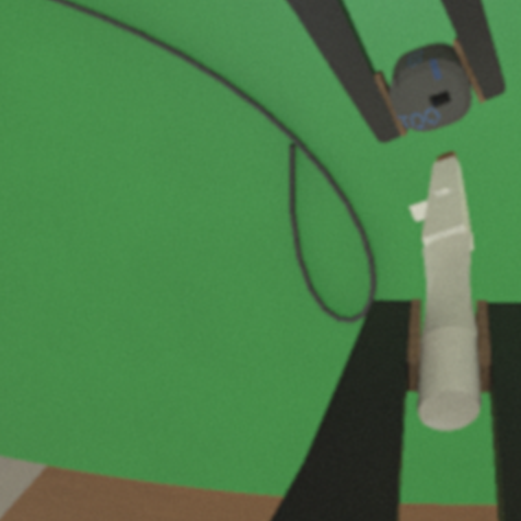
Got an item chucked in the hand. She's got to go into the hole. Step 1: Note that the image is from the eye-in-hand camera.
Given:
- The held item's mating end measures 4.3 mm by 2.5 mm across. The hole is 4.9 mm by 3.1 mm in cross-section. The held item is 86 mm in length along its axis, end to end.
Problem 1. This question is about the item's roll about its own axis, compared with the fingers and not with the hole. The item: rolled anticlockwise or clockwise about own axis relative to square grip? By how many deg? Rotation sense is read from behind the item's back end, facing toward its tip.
Can't tell exactly from this view: probably between 4° anticlockwise and 35° anticlockwise. A closer look or another angle would help.
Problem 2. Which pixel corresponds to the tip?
(447, 154)
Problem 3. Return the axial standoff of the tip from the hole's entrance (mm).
20.5
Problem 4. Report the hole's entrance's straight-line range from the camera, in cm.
20.8 cm
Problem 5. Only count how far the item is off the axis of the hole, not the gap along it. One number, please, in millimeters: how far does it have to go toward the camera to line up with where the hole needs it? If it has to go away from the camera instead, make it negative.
+5.6 mm
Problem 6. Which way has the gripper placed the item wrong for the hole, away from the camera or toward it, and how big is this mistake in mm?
Away from the camera, 5.6 mm.
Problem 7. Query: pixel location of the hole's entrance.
(440, 99)
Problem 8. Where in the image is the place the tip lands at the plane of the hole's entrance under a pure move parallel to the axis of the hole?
(446, 121)
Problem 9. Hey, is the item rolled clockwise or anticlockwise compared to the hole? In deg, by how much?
Unclear from this view: somewhere between 13° clockwise and 17° anticlockwise. I'd look again from closer, or from another side.
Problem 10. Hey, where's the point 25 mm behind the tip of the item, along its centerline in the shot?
(447, 206)
